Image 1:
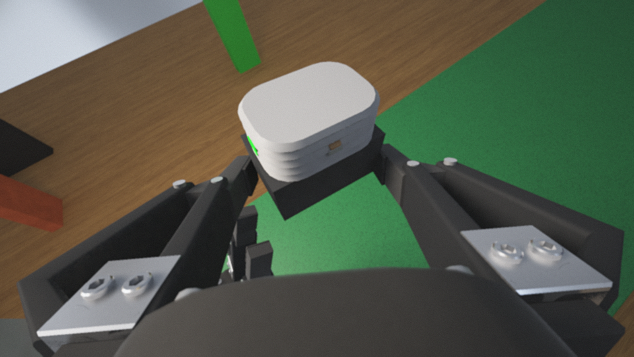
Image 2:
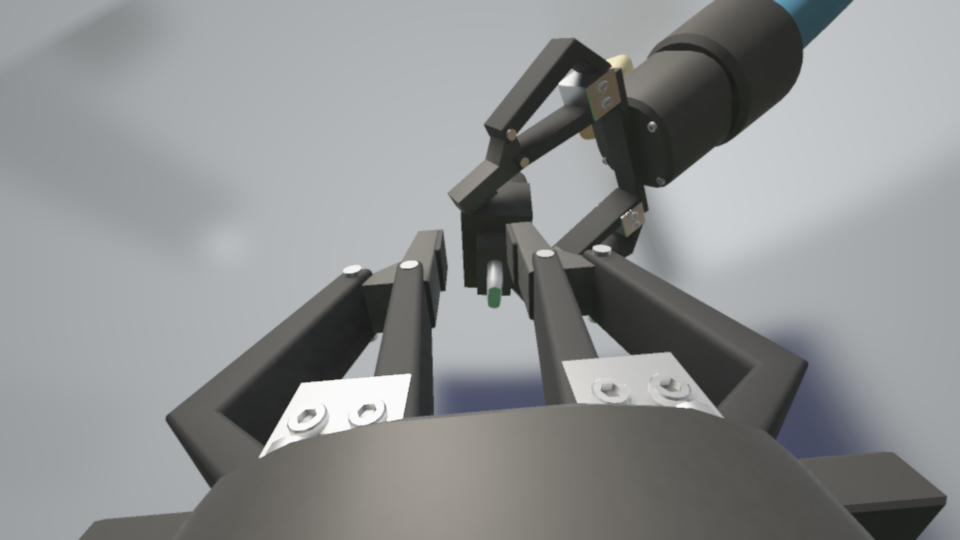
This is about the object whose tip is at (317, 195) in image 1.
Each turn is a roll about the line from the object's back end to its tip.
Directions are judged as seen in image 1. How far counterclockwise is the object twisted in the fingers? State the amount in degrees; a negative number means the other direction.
27

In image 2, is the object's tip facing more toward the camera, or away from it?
Toward

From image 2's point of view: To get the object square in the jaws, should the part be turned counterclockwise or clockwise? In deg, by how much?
Counterclockwise, 27°

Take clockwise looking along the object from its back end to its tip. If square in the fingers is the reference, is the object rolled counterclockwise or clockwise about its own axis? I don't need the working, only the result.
Counterclockwise

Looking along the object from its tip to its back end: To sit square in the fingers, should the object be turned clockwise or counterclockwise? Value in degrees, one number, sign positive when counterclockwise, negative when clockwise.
27
